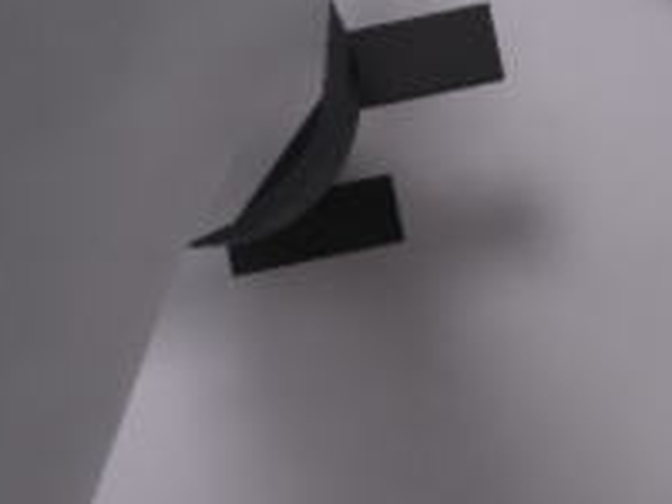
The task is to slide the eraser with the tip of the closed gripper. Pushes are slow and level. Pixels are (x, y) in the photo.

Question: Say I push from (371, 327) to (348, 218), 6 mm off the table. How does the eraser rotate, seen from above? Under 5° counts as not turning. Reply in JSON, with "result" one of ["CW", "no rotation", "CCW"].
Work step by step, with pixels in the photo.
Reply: In the photo, it goes mostly up.
The center of mass is at (314, 225).
The push's line passes right of the center of mass.
Pushing up, right of the center of mass, turns it counterclockwise.
Answer: {"result": "CCW"}
